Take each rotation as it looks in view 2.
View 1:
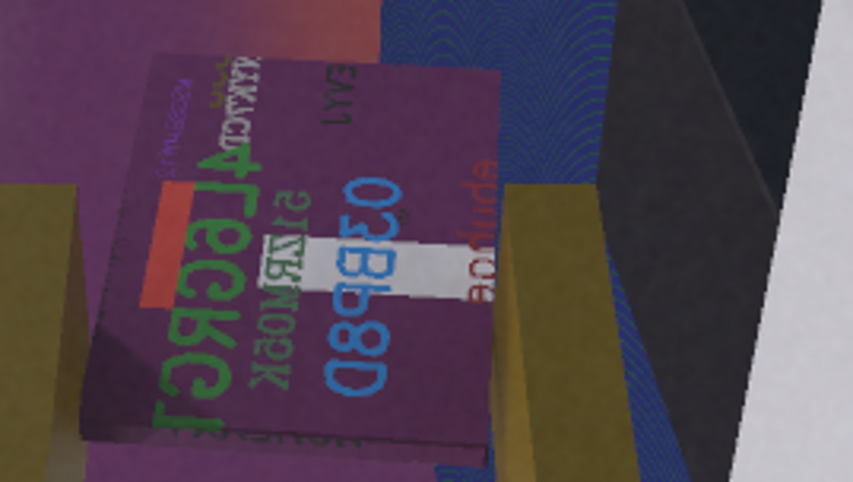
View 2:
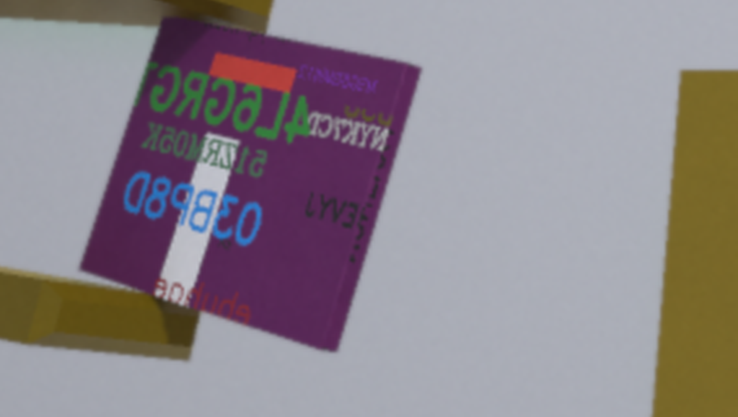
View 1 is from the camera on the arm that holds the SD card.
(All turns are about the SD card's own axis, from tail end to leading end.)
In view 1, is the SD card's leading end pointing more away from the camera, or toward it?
away

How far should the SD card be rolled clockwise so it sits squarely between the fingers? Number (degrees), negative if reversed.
-1
